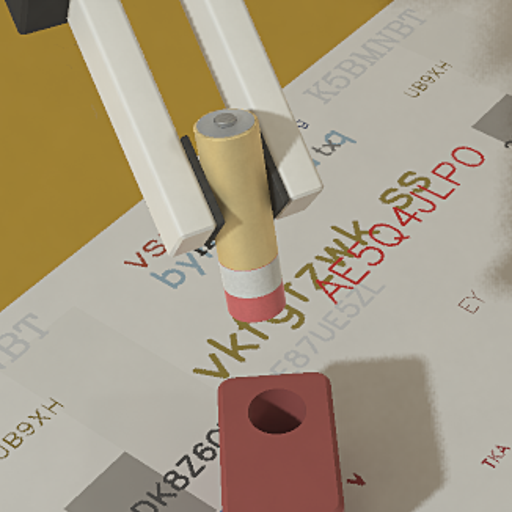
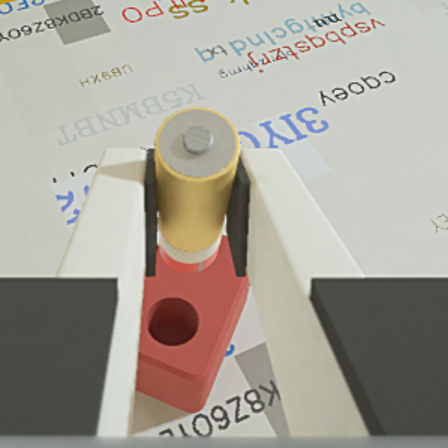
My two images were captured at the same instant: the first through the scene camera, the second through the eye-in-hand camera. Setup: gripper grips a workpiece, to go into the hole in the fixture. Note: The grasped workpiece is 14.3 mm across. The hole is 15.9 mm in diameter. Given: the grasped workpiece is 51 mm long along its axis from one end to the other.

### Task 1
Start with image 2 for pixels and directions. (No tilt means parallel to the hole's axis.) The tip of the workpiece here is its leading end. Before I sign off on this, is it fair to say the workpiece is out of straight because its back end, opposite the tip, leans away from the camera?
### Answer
No

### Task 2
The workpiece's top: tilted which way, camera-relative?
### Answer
Toward the camera.

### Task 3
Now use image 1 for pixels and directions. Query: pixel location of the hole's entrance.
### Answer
(277, 411)

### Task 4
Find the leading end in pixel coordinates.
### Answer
(257, 306)

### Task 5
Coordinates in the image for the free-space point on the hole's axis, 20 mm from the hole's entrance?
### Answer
(274, 362)

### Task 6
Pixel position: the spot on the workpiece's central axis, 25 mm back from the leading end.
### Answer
(242, 219)

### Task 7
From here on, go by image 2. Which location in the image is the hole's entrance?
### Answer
(172, 321)

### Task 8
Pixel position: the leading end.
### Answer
(188, 244)

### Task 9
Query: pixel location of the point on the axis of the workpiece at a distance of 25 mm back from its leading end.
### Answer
(192, 203)

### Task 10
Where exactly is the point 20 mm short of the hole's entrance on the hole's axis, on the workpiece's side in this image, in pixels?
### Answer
(173, 289)

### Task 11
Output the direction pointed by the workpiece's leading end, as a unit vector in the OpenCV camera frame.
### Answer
[0.00, 0.41, 0.91]

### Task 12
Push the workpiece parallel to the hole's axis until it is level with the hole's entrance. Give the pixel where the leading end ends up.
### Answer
(184, 321)

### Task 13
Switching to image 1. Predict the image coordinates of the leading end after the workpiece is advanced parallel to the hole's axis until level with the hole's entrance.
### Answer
(265, 415)
